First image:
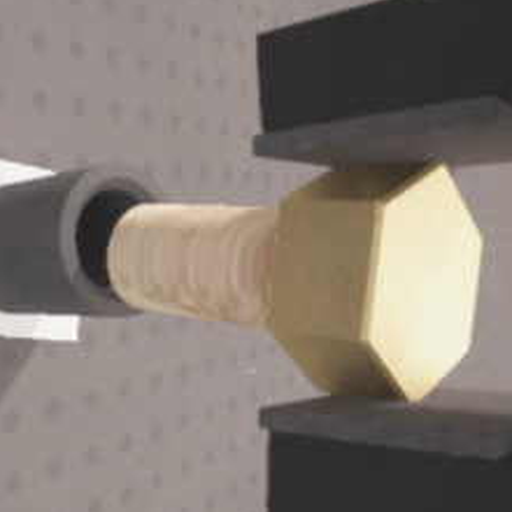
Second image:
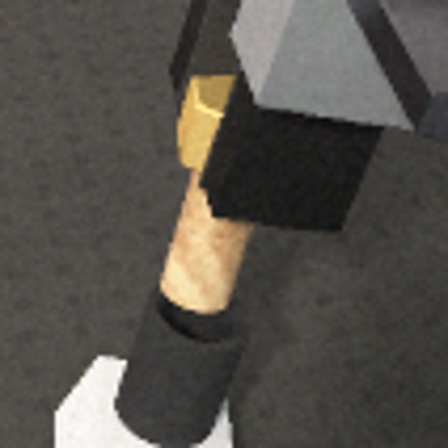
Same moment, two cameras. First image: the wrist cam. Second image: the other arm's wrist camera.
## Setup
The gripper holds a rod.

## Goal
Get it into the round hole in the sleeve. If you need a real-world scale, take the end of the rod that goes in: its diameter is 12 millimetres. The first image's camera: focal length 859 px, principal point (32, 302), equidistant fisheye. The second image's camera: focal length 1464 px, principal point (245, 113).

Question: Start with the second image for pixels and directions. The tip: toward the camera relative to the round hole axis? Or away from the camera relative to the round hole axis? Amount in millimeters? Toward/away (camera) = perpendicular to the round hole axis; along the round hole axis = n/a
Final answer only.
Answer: 2 mm away
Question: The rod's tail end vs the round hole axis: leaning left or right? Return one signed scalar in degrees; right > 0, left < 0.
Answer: -2
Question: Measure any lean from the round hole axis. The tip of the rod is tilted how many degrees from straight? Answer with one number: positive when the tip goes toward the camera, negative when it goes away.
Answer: +5°
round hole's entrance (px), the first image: (122, 239)
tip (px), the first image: (148, 256)
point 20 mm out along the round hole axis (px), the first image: (252, 228)
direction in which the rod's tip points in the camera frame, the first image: [-0.57, -0.10, 0.82]
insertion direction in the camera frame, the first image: [-0.57, 0.00, 0.82]
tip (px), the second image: (195, 291)
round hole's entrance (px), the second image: (199, 313)
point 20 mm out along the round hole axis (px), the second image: (232, 221)
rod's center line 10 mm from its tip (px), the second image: (210, 242)
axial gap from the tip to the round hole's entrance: 3 mm
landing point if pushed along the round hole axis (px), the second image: (190, 304)
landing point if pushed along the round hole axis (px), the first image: (130, 257)
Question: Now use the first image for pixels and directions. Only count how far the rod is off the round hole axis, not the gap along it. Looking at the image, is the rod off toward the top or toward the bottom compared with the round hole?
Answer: It's off toward the bottom of the image.
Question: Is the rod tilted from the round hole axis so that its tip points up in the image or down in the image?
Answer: up
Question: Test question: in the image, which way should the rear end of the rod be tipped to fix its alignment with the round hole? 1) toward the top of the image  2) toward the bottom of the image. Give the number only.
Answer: 1
